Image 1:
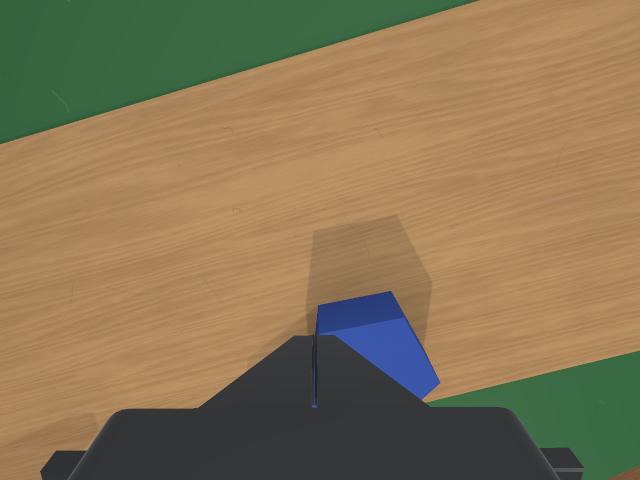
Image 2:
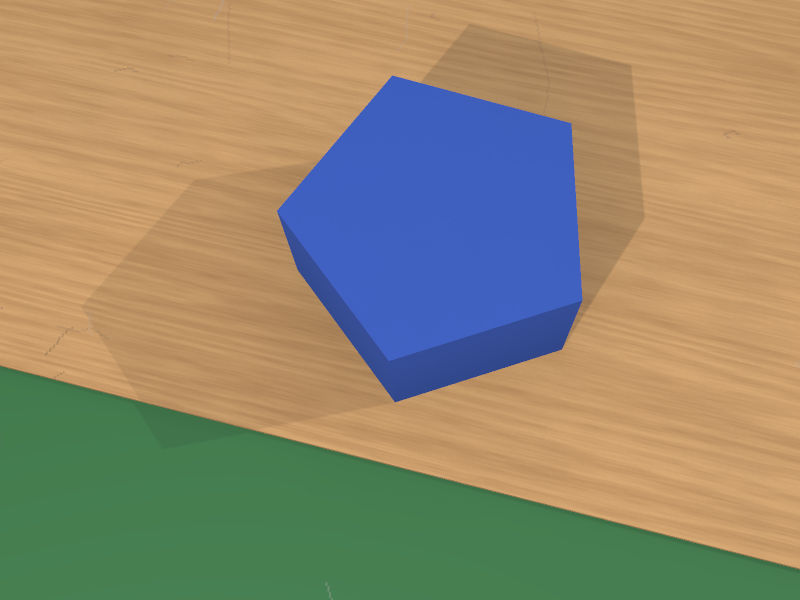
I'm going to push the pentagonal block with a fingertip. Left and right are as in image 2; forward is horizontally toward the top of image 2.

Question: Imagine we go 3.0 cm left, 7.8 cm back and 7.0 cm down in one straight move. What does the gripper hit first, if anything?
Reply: Nothing
